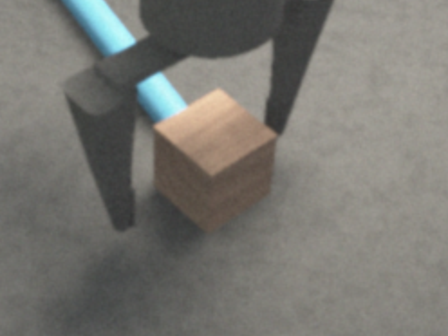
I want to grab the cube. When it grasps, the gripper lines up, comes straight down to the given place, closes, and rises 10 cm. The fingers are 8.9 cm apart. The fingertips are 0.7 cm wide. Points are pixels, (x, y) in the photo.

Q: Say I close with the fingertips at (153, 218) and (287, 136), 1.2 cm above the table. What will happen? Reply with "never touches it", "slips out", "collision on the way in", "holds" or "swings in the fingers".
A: holds
